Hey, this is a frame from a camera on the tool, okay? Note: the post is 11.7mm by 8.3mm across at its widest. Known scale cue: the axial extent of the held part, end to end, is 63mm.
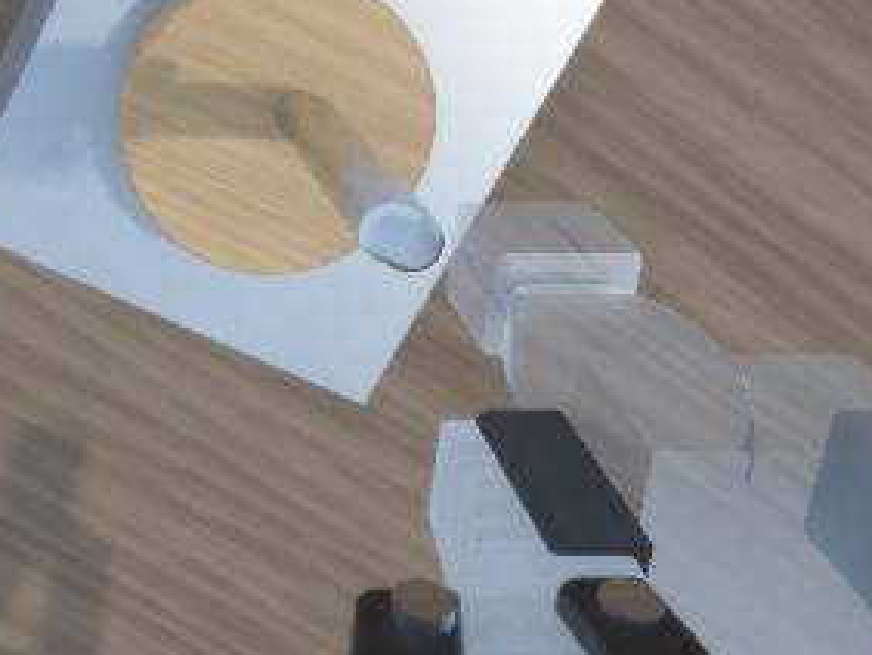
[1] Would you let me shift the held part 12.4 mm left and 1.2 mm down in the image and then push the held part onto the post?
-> Not yet. Swing the held part's back end 6 degrees up in the image, pivoting on its leading end. Turn it 25 degrees clockwise, as seen from its back end. Then make that move, and guide it straight on.
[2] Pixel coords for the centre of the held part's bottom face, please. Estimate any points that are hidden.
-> (517,249)
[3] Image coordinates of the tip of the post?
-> (404,241)
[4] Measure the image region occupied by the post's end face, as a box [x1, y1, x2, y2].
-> [370, 215, 438, 266]
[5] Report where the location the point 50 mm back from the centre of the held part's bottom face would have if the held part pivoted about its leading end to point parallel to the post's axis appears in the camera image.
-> (706,438)
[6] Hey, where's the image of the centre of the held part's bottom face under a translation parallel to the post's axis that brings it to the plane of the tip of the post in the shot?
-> (500,232)
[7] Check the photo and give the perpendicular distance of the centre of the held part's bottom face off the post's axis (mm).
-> 12.4 mm
